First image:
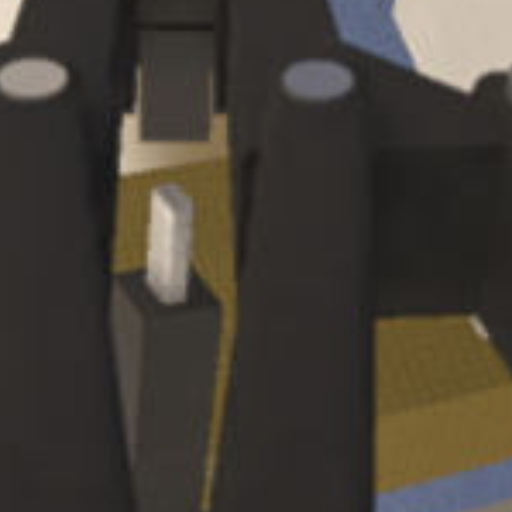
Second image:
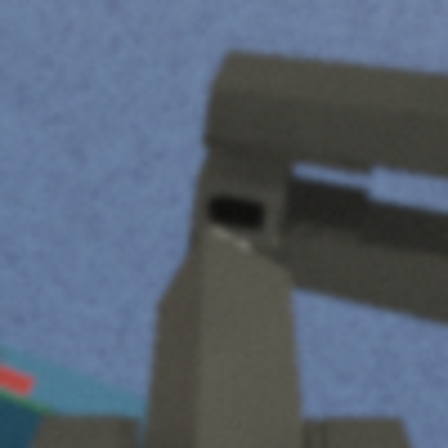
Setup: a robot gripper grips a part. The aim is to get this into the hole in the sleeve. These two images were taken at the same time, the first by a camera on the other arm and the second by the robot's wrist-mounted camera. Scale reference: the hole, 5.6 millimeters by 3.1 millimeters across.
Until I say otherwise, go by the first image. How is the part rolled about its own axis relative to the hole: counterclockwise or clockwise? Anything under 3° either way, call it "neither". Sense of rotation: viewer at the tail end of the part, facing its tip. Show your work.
Across its tip, its midline runs from [160, 198] to [186, 194]
Matched to the hole, that would run from [159, 195] to [187, 197]
So it's rolled about 23° clockwise
Answer: clockwise
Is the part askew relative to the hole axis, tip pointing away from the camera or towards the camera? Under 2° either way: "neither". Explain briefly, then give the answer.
Tip at [173, 196]
30 mm back along its center line: [155, 429]
If it were straight, that would be at [172, 410]
The difference has a component of 20.6 px towards the camera
At about 6.26 px/mm, that's 20.6 / 6.26 = 3.3 mm
Its tail end leans asin(3.3 / 30) = 6° that way, so its tip points away from the camera
Answer: away
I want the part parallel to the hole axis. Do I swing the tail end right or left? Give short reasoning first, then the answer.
Tip at [173, 196]
30 mm back along its center line: [155, 429]
If it were straight, that would be at [172, 410]
The difference has a component of 16.3 px left
At about 9.18 px/mm, that's 16.3 / 9.18 = 1.8 mm
Its tail end leans asin(1.8 / 30) = 3° that way, so its tip points right
Answer: right
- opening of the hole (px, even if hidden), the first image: [174, 116]
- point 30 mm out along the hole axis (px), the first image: [173, 347]
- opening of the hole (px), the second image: [235, 213]
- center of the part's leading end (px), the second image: [224, 247]
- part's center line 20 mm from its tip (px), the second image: [223, 322]
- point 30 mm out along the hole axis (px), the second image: [196, 333]
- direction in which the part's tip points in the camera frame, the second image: [0.01, -0.37, 0.93]
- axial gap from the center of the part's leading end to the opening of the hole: 9.6 mm
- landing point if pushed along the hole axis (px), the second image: [235, 213]
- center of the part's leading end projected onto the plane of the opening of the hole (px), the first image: [173, 116]
